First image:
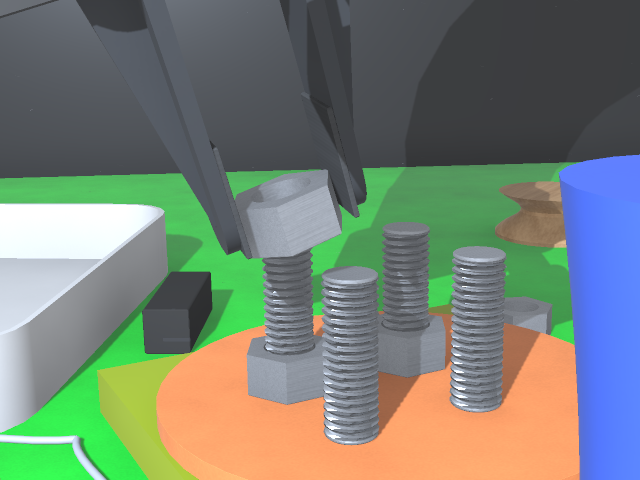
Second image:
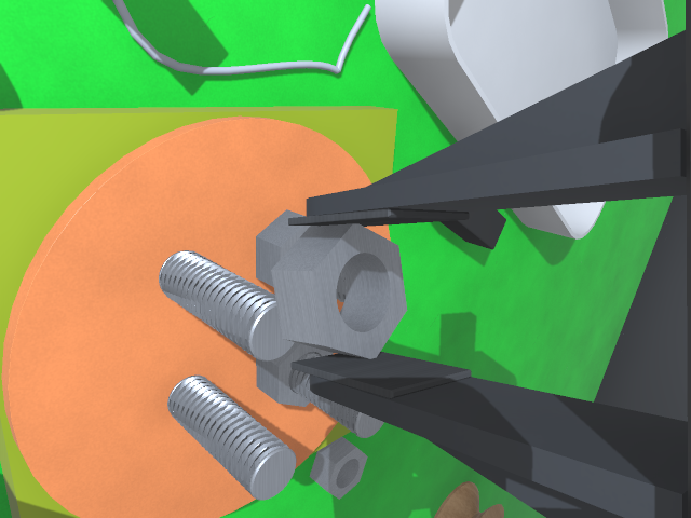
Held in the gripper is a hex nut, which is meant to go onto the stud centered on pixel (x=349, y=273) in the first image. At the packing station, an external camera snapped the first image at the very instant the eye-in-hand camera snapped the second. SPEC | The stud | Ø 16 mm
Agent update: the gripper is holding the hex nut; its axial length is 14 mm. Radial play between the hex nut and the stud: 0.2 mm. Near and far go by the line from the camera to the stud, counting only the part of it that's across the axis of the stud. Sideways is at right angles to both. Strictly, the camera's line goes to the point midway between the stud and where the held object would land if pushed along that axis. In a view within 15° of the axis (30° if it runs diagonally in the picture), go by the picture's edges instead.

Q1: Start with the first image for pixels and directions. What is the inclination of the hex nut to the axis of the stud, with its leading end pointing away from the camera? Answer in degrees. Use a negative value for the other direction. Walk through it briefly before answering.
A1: Leading end at (295, 237)
10 mm back along its center line: (284, 202)
If it were straight, that would be at (294, 200)
The difference has a component of 0.7 px nearer to the camera
At about 0.76 px/mm, that's 0.7 / 0.76 = 0.9 mm
Its tail end leans asin(0.9 / 10) = 5° that way, so its leading end points further from the camera
Answer: 5
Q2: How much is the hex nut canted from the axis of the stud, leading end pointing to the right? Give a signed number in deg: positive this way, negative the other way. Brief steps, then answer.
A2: Leading end at (295, 237)
10 mm back along its center line: (284, 202)
If it were straight, that would be at (294, 200)
The difference has a component of 10.0 px to the left
At about 3.82 px/mm, that's 10.0 / 3.82 = 2.6 mm
Its tail end leans asin(2.6 / 10) = 15° that way, so its leading end points to the right
Answer: 15
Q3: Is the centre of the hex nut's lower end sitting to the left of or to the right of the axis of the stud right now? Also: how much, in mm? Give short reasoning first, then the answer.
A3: Leading end at (295, 237), stud at (349, 273)
Gap along the axis ≈ 11.1 mm
Pushed straight on, it lands at (296, 277)
Its miss has a component of 53.4 px to the left
Scale that way ≈ 3.71 px/mm
Offset = 53.4 / 3.71 = 14.4 mm
Answer: Left, 14.4 mm
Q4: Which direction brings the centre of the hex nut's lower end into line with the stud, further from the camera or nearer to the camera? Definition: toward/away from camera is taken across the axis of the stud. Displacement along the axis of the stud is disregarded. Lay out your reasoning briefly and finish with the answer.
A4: The first image: leading end at (295, 237), stud at (349, 273)
The second image: leading end at (320, 289), stud at (277, 332)
Let g be the gap along the axis, d the offset away from the first image's camera, and s the offset to the right in the first image
s ≈ -14.4 mm
In the first image it looks 9.6 mm out along the axis: 0.96 g + 0.27 d + 0.01 s = 9.6
In the second image it looks 3.2 mm out along the axis: 0.71 g + 0.68 d + 0.17 s = 3.2
Solving: g = 11.1 mm, d = -3.2 mm
Answer: Further
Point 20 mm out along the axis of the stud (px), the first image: (349, 200)
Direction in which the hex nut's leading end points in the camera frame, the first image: [0.28, 0.91, 0.32]
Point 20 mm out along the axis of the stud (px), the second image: (332, 366)
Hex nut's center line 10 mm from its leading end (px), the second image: (352, 291)
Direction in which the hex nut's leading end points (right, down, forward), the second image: [-0.71, 0.00, 0.71]
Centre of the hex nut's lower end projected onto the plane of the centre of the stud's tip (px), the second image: (289, 274)
